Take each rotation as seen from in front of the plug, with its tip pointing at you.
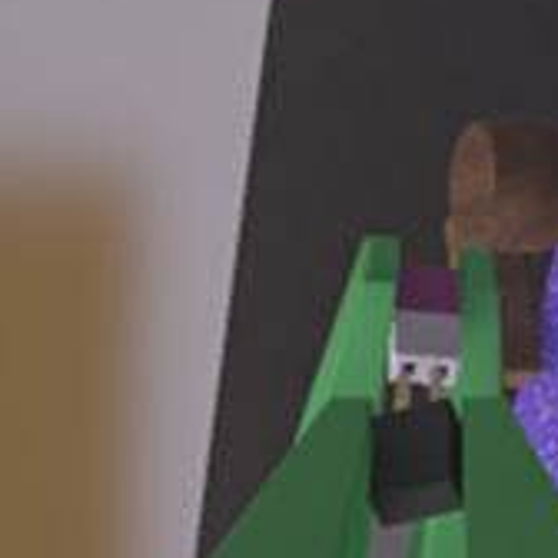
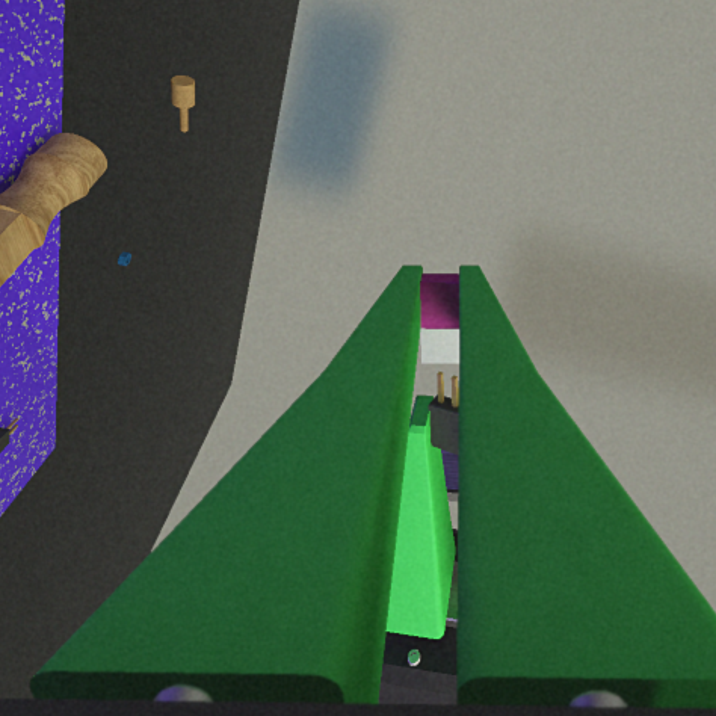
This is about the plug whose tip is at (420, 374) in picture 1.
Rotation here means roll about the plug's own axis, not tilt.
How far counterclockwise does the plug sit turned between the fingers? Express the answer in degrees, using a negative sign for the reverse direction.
-17
